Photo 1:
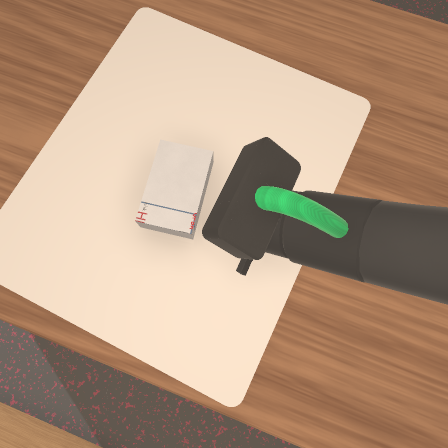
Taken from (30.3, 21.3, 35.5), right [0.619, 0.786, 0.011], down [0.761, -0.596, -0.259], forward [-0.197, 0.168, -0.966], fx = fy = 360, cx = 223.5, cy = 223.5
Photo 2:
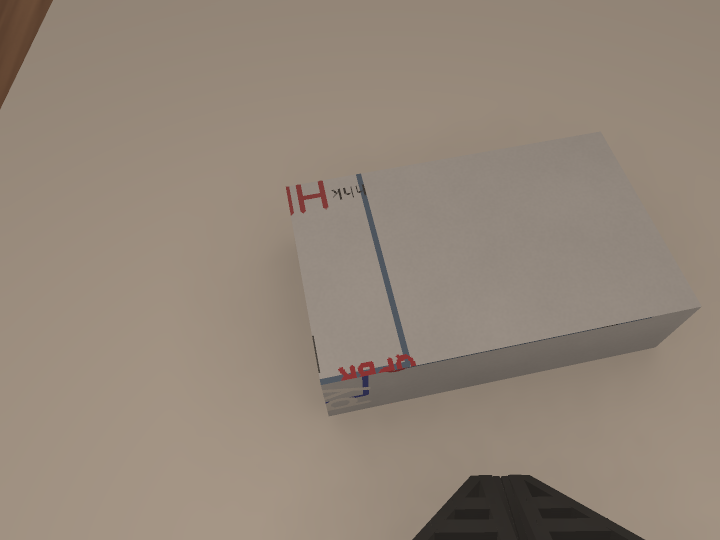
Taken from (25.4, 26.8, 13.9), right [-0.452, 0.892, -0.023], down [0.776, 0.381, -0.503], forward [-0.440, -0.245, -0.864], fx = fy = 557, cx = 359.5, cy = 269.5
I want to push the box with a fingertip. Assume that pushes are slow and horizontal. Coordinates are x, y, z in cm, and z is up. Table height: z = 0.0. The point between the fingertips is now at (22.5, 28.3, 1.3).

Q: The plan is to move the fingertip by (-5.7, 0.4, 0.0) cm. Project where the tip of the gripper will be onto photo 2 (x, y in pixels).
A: (591, 287)

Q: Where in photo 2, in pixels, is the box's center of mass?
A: (471, 267)

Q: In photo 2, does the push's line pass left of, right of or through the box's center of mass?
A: Right of it

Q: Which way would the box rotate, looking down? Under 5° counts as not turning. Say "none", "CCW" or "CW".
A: CCW

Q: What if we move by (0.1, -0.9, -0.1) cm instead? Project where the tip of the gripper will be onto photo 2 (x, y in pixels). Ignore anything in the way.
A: (457, 477)
